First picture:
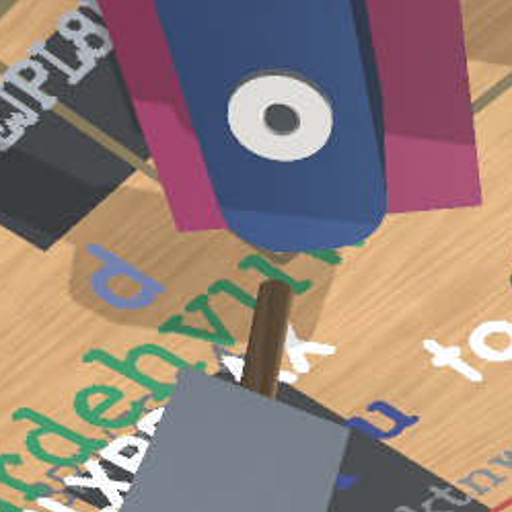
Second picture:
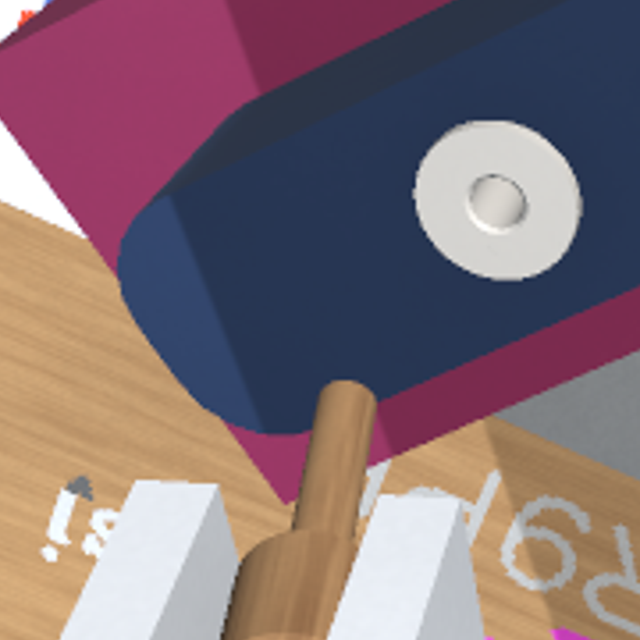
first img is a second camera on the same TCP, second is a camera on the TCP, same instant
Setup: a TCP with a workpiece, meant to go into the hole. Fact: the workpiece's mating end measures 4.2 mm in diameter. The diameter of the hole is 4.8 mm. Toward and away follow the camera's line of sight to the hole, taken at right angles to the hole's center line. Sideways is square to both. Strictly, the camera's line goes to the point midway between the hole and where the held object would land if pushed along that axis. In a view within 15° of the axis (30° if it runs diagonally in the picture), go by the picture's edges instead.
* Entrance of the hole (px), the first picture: (280, 119)
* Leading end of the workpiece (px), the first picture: (277, 287)
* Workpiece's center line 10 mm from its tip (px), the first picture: (264, 351)
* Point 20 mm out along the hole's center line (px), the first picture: (275, 208)
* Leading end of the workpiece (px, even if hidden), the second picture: (348, 401)
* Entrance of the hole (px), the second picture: (496, 204)
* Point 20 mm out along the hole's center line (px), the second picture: (441, 299)
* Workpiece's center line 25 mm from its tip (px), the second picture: (310, 599)
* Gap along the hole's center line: 38.3 mm
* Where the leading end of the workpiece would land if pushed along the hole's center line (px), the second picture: (468, 203)
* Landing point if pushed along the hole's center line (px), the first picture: (285, 106)
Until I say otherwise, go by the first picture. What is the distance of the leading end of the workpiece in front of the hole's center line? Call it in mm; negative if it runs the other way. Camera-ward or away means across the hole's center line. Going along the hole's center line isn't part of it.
2.4
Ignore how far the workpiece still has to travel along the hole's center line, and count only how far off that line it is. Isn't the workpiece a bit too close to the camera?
Yes
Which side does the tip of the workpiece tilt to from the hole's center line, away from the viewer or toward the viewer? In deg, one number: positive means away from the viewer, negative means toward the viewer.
-8
